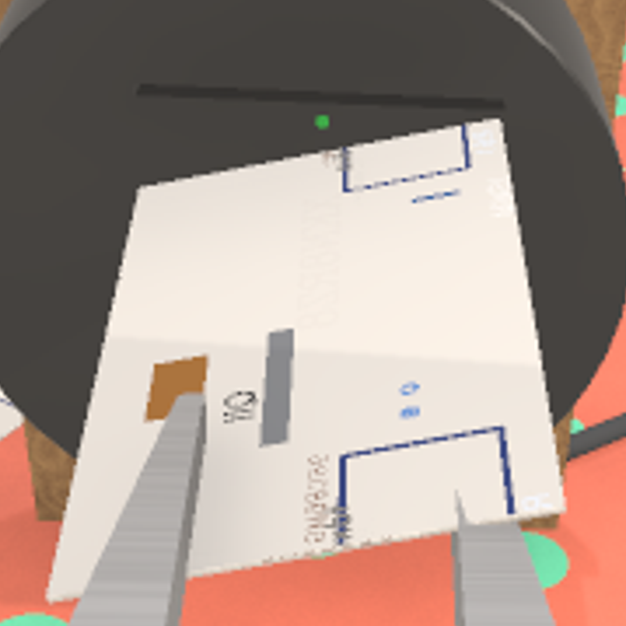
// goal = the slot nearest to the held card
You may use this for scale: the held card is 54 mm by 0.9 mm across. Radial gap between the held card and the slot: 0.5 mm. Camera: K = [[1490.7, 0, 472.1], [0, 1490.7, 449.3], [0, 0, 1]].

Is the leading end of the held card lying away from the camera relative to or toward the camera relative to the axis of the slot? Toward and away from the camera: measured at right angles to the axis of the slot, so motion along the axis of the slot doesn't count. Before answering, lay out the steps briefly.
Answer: Leading end at [319, 155], slot at [322, 97]
Gap along the axis ≈ 8.7 mm
Pushed straight in, it lands at [320, 128]
Its miss has a component of 30.7 px away from the camera
Scale that way ≈ 6.15 px/mm
Offset = 30.7 / 6.15 = 5.0 mm
=> Away

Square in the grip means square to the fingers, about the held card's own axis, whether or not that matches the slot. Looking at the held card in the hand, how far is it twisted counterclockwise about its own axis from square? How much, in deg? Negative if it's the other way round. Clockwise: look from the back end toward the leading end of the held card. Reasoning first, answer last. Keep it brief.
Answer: Across its leading end, its midline runs from [149, 188] to [491, 121]
Square in the fingers, that would run from [141, 149] to [493, 161]
So it's rolled about 14° counterclockwise
=> 14

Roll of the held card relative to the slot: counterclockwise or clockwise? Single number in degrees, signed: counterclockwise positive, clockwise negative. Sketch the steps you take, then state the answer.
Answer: Across its leading end, its midline runs from [149, 188] to [491, 121]
Matched to the slot, that would run from [141, 149] to [493, 161]
So it's rolled about 14° counterclockwise
=> 14

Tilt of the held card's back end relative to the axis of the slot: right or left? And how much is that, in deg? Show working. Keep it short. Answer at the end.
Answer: Leading end at [319, 155]
50 mm back along its center line: [311, 352]
If it were straight, that would be at [307, 349]
The difference has a component of 4.6 px right
At about 8.38 px/mm, that's 4.6 / 8.38 = 0.5 mm
Its back end leans asin(0.5 / 50) = 1° that way, so its leading end points left
=> 1° right
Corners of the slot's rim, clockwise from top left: [138, 84], [503, 99], [502, 110], [139, 95]
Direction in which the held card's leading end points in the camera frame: [-0.06, -0.63, 0.78]
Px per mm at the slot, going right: 6.8
